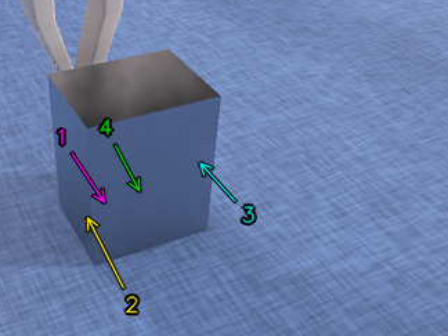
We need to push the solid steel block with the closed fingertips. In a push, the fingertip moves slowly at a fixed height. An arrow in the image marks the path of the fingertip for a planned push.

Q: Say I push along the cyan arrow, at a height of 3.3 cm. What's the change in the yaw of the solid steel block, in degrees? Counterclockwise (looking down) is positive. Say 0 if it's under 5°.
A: 21
